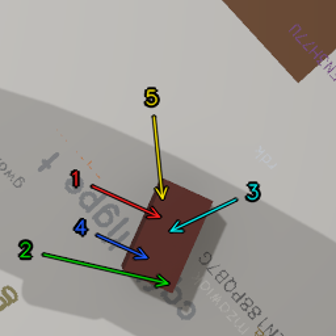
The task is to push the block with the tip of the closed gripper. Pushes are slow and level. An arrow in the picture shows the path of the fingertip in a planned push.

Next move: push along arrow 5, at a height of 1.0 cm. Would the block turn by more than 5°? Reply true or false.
false
